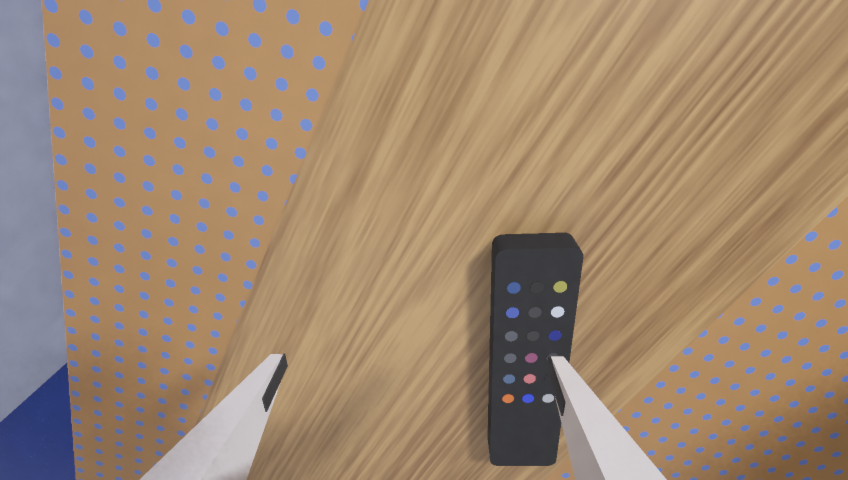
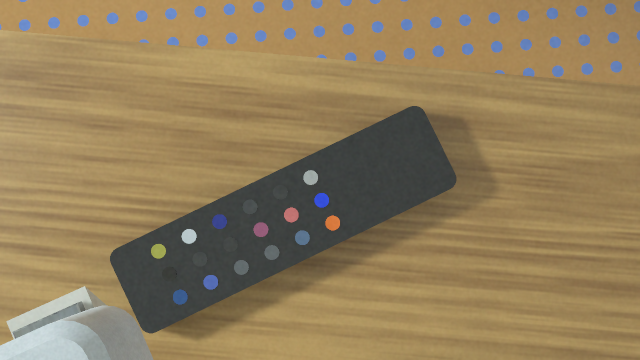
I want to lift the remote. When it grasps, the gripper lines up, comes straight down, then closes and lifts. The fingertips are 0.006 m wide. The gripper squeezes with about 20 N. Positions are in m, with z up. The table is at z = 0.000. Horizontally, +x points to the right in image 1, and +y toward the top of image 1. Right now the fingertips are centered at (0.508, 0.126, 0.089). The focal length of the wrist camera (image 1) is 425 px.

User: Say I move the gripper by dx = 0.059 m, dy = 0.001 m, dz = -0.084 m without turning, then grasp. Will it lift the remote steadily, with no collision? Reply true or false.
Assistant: true
